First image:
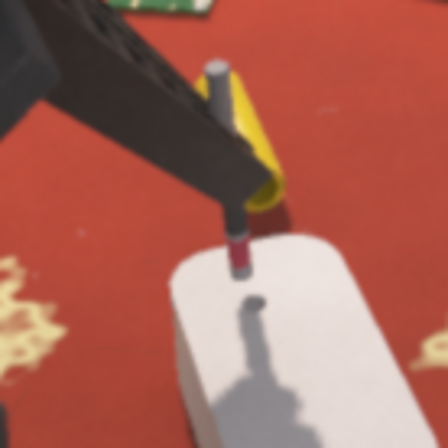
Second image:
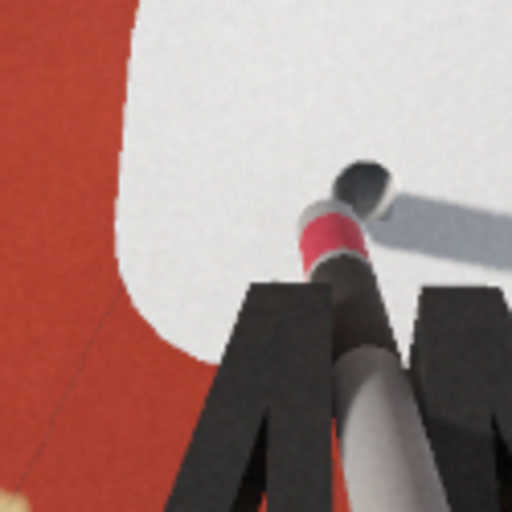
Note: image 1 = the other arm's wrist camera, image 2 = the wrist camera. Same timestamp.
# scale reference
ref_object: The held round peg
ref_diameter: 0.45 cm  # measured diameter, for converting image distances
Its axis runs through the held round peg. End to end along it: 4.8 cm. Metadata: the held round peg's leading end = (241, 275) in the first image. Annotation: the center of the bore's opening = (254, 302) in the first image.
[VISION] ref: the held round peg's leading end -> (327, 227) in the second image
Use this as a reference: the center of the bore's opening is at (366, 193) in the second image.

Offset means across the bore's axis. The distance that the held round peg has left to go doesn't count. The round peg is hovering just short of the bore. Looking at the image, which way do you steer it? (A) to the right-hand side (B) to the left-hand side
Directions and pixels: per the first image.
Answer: A
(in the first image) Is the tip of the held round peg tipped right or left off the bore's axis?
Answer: right
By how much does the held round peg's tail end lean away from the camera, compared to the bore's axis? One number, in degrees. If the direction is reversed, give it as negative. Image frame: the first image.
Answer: -1.5
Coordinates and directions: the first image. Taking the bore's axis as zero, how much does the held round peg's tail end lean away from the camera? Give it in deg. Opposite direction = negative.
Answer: -1.5
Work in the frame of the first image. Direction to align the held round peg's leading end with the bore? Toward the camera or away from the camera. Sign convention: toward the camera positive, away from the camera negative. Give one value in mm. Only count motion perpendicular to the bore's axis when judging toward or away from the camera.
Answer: 2.7
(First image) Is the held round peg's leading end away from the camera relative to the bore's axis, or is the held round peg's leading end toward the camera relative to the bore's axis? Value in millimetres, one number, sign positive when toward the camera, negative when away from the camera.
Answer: -2.7
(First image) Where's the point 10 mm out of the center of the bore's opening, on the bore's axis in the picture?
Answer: (252, 261)
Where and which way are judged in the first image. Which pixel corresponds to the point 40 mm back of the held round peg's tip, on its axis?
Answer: (220, 103)
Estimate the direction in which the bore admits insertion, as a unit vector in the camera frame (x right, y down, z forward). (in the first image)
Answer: [0.01, 0.88, 0.48]
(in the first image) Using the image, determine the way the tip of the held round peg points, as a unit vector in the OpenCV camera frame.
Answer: [0.07, 0.86, 0.50]
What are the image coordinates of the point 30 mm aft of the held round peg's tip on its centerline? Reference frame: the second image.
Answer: (376, 420)
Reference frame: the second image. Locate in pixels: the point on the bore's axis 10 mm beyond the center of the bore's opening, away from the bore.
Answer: (381, 232)
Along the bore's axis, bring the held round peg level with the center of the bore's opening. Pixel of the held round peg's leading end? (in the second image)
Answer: (322, 208)
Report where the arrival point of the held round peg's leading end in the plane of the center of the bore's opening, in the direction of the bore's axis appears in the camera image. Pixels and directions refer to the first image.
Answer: (242, 294)
